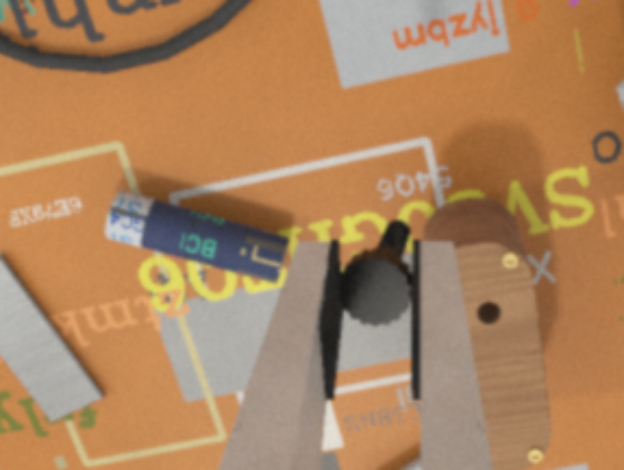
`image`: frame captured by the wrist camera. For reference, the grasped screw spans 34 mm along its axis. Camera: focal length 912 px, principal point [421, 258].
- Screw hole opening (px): [489, 313]
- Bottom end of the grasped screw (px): [398, 231]
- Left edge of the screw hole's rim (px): [476, 313]
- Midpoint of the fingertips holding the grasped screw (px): [377, 274]
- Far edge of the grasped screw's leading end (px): [399, 243]
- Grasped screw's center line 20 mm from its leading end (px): [384, 264]
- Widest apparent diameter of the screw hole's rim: 25 px
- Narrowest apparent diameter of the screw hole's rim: 22 px
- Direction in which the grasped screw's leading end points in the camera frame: [0.11, -0.37, 0.92]
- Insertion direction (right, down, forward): [0.00, -0.37, 0.93]
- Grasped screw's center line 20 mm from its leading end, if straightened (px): [395, 264]
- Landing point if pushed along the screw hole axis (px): [400, 198]

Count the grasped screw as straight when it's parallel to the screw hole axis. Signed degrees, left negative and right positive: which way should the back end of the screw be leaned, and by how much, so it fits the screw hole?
+6°

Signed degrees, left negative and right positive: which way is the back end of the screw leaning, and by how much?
-6°

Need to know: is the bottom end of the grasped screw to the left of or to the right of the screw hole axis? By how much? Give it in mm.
21 mm left

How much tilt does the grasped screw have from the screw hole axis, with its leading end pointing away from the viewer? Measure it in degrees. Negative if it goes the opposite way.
1

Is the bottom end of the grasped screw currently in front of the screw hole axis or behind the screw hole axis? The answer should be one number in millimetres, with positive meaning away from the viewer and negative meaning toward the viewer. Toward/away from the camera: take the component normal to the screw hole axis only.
-33

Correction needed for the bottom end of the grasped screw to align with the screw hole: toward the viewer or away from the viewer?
Away
